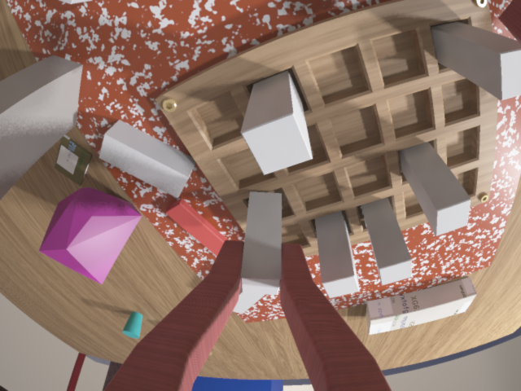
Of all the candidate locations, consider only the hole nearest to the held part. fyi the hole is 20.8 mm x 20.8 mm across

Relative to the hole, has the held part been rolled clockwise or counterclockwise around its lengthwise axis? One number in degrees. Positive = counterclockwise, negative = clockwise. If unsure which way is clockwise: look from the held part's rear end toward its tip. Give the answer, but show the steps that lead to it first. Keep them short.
Across its tip, its midline runs from [249, 201] to [280, 203]
Matched to the hole, that would run from [251, 206] to [279, 198]
So it's rolled about 26° clockwise
Final answer: -26

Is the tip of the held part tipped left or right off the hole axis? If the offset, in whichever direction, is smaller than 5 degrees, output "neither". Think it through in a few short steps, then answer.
Tip at [265, 202]
30 mm back along its center line: [262, 249]
If it were straight, that would be at [262, 245]
The difference has a component of 0.6 px right
At about 2.16 px/mm, that's 0.6 / 2.16 = 0.3 mm
Its rear end leans asin(0.3 / 30) = 1° that way, so its tip points left
Final answer: neither

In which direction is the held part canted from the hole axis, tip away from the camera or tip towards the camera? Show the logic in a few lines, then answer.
If it were straight, the held part would be seen about 41° from end-on
It's seen about 48° from end-on
Its rear end leans 48 - 41 = 7° away from the camera, so its tip points towards the camera
Final answer: Towards

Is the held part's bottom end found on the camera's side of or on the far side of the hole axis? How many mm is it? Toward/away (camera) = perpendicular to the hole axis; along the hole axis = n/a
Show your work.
Tip at [265, 202], hole at [270, 208]
Gap along the axis ≈ 1.1 mm
Pushed straight in, it lands at [265, 201]
Its miss has a component of 6.9 px towards the camera
Scale that way ≈ 1.37 px/mm
Offset = 6.9 / 1.37 = 5.0 mm
Final answer: Camera's side, 5.0 mm

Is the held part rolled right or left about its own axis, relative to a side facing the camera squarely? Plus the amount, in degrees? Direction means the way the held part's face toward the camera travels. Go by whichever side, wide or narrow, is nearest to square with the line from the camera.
0 degrees
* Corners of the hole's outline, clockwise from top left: [244, 200], [280, 189], [294, 216], [260, 225]
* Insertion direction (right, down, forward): [0.06, -0.64, 0.77]
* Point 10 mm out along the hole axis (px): [269, 221]
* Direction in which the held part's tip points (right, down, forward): [0.05, -0.72, 0.69]
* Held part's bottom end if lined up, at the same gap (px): [269, 209]
